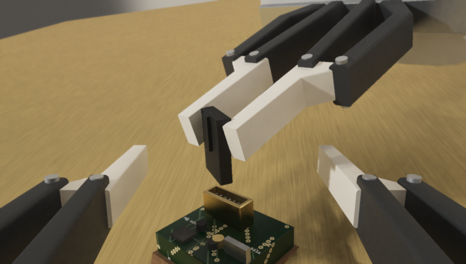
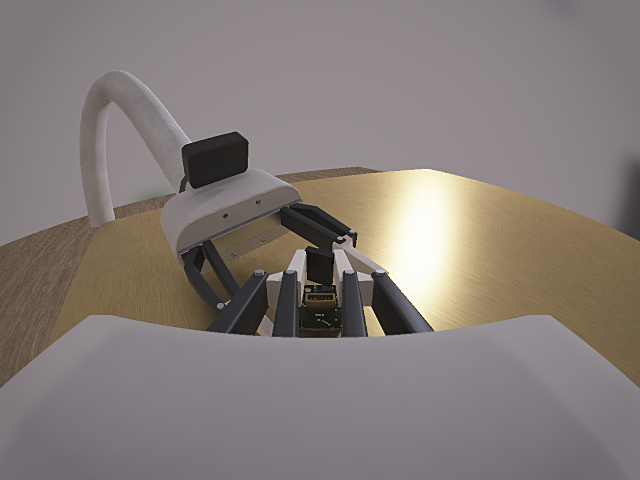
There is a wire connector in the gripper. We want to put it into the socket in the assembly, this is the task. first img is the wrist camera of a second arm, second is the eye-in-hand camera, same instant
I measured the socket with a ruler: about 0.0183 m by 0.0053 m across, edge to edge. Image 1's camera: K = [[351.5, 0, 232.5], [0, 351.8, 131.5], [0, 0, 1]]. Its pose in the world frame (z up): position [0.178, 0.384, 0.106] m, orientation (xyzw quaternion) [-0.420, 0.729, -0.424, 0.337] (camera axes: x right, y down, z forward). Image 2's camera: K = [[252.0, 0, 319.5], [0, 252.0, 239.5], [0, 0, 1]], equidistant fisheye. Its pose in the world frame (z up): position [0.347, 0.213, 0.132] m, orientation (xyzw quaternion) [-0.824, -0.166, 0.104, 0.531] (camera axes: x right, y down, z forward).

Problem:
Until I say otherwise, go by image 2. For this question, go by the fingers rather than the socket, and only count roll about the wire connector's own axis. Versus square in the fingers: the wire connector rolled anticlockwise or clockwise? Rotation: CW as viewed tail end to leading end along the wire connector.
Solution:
Clockwise
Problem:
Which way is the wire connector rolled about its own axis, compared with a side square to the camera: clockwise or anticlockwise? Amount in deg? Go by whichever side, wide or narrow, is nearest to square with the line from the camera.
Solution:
Clockwise, 25°
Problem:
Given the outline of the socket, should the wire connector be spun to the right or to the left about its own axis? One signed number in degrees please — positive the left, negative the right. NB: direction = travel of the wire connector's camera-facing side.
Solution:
-26
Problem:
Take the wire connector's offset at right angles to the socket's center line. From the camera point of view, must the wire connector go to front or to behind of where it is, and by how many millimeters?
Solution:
To front, 4.4 mm
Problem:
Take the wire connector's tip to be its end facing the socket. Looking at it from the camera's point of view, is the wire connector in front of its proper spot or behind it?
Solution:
behind
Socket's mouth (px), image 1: x=227, y=194
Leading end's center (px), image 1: x=218, y=175
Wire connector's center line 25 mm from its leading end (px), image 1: x=214, y=114
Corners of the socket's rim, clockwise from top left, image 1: x=207, y=190, x=216, y=186, x=248, y=199, x=239, y=204
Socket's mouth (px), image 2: x=320, y=297
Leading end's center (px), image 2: x=319, y=281
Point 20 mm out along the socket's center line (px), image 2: x=320, y=275
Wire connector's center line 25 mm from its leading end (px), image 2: x=320, y=252
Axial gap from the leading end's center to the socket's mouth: 10.8 mm
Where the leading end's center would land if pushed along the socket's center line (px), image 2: x=319, y=292
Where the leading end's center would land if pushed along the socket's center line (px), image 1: x=220, y=199
